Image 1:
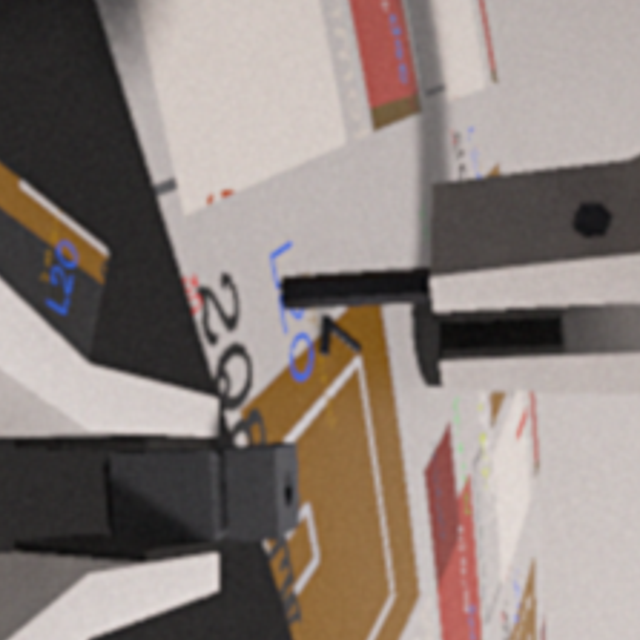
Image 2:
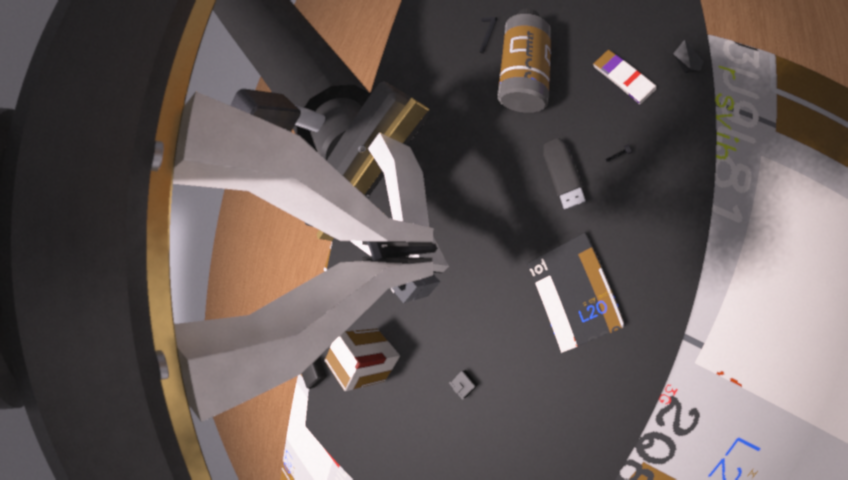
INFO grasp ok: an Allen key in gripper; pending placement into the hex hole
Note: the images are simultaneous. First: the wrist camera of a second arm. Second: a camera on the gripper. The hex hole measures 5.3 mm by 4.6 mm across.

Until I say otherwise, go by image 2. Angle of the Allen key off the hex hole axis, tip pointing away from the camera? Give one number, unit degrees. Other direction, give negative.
1
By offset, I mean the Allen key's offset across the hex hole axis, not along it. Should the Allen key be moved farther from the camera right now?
Yes
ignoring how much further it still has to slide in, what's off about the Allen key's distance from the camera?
it's too close
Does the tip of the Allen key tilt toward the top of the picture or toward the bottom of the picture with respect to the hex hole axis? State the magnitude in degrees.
up, 2 degrees
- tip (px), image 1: (282, 293)
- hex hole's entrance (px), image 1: (288, 489)
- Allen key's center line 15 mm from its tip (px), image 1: (398, 286)
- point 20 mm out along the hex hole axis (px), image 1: (443, 486)
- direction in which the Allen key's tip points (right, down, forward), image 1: [-0.96, 0.02, 0.27]
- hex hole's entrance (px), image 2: (402, 285)
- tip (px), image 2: (433, 247)
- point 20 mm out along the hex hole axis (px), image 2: (373, 291)
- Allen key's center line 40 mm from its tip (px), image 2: (374, 253)
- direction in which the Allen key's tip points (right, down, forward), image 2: [0.52, -0.03, 0.86]
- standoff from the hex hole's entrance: 0.2 mm
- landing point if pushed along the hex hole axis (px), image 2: (433, 247)
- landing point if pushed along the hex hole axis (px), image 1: (280, 293)
